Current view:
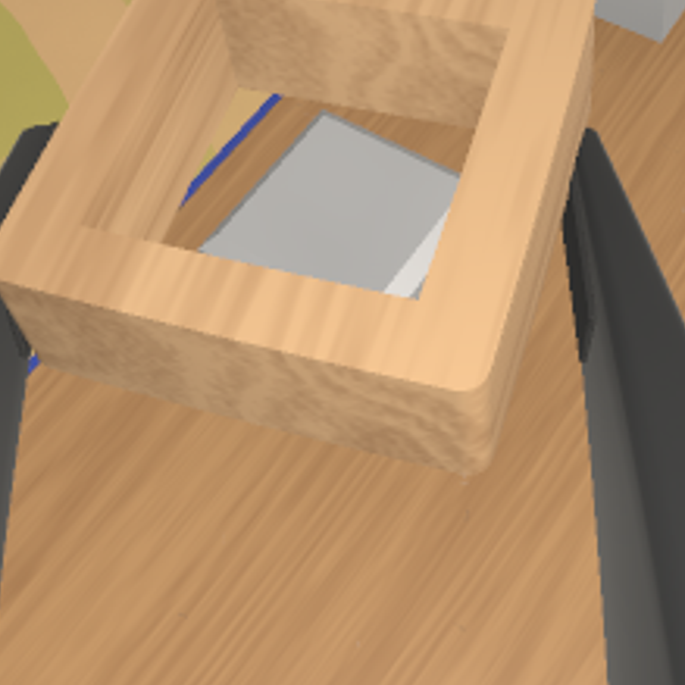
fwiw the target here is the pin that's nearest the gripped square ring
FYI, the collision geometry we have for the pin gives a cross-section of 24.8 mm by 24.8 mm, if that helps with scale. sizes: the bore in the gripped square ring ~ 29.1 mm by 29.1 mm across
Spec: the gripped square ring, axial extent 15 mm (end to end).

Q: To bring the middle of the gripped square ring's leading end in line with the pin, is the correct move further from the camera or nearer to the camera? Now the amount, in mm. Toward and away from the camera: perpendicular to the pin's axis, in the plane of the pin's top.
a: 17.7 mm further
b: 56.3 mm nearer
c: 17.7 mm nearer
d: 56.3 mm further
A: a
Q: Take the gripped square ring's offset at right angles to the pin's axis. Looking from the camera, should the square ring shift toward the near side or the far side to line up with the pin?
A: Far side
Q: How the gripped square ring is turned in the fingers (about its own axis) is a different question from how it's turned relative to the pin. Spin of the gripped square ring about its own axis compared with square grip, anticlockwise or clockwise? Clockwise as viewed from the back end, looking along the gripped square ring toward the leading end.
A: Clockwise
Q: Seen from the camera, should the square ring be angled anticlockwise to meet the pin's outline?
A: No
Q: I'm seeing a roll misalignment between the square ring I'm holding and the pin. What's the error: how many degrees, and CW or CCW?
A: 17.2° CCW
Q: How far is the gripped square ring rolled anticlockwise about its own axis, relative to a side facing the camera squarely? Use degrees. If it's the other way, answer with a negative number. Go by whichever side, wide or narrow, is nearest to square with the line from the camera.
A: -29.1
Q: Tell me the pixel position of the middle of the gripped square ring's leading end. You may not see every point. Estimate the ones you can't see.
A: [324, 225]
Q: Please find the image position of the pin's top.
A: [343, 208]
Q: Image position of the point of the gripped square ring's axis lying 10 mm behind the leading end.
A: [309, 159]
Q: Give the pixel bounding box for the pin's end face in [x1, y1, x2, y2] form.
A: [218, 114, 468, 314]
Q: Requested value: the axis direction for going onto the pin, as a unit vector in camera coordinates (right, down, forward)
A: [0.10, 0.65, 0.75]
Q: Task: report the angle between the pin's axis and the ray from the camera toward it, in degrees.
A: 37.2°
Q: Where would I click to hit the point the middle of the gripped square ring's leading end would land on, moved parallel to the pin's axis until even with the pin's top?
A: [350, 341]
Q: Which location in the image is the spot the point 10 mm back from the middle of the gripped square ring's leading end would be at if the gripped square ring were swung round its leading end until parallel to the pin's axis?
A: [309, 159]
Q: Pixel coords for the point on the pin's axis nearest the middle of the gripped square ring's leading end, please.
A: [318, 85]
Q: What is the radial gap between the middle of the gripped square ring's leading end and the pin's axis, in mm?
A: 17.8 mm
